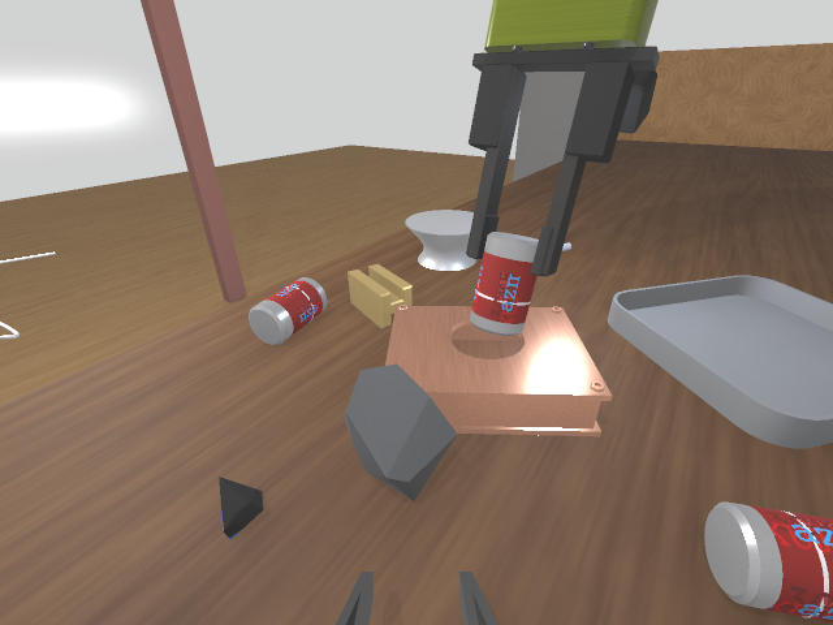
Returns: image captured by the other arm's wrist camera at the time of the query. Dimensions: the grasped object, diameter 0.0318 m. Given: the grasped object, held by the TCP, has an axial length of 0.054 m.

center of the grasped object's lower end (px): (495, 327)
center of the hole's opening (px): (486, 337)
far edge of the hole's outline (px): (487, 319)
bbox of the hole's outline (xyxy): [451, 319, 521, 357]
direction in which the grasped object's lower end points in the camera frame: [-0.16, 0.94, 0.30]
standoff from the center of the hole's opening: 7.3 mm
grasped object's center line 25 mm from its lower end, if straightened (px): (499, 289)
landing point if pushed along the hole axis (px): (494, 337)
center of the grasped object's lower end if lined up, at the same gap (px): (486, 326)
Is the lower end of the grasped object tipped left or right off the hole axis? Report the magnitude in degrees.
7° left
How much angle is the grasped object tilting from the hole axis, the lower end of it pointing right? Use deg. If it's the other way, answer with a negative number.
-7
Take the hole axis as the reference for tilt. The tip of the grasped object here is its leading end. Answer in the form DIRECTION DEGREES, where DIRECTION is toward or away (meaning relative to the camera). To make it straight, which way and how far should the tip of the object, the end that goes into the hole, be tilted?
away 14
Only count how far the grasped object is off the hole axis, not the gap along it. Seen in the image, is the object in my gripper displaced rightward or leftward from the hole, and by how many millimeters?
Rightward, 5.0 mm
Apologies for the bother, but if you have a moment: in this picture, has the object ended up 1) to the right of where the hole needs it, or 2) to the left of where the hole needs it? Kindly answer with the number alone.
1
